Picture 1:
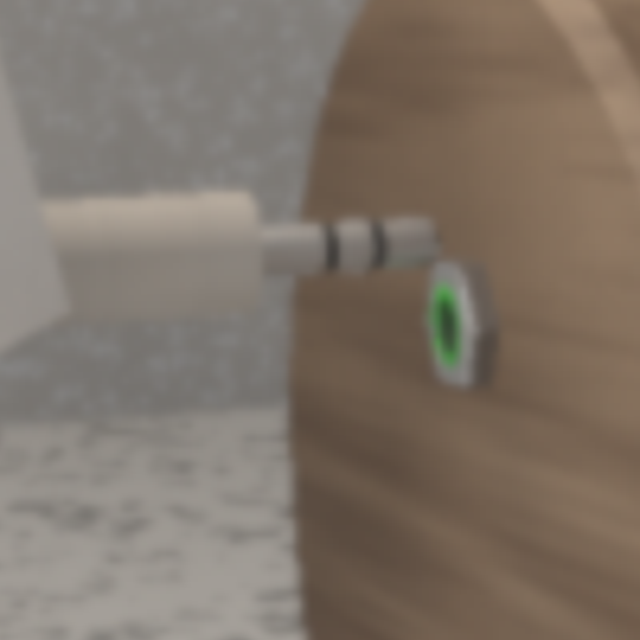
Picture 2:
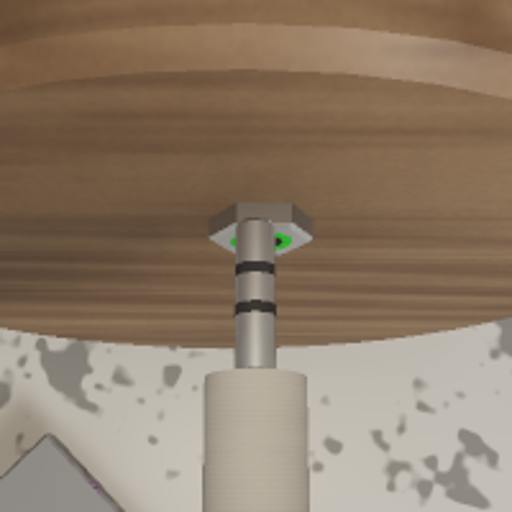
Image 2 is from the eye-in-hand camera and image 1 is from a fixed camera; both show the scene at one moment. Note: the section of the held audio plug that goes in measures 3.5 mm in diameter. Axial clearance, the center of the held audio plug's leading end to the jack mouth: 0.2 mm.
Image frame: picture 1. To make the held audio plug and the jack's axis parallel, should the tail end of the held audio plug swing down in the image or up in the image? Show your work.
Tip at (435, 241)
20 mm back along its center line: (164, 257)
If it were straight, that would be at (165, 266)
The difference has a component of 9.4 px up in the image
At about 14.31 px/mm, that's 9.4 / 14.31 = 0.7 mm
Its tail end leans asin(0.7 / 20) = 2° that way, so its tip points down in the image
=> down
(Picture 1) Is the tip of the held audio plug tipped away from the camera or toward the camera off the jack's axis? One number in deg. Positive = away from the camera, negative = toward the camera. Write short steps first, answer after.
Tip at (435, 241)
20 mm back along its center line: (164, 257)
If it were straight, that would be at (165, 266)
The difference has a component of 0.3 px away from the camera
At about 3.53 px/mm, that's 0.3 / 3.53 = 0.1 mm
Its tail end leans asin(0.1 / 20) = 0° that way
=> 0
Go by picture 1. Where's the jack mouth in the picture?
(447, 325)
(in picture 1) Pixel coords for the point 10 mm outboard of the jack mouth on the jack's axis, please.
(313, 338)
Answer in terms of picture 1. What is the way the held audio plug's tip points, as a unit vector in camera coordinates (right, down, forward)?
[0.96, -0.08, 0.27]
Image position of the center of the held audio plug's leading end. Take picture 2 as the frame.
(255, 222)
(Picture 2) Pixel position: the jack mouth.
(261, 241)
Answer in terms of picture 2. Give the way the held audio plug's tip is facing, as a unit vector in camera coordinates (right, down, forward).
[0.01, -0.97, 0.26]
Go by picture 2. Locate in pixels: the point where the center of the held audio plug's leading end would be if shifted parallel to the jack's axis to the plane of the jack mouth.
(255, 220)
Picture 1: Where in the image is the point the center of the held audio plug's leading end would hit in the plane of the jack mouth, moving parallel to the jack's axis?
(437, 241)
